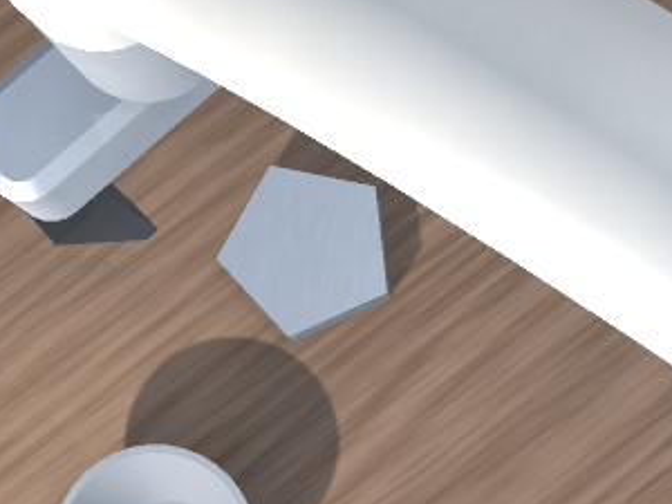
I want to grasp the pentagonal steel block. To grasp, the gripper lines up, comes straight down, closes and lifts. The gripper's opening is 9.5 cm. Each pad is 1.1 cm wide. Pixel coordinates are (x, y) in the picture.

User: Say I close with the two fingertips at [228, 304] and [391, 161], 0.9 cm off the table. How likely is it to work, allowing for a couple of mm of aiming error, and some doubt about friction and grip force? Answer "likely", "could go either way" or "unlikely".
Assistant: could go either way
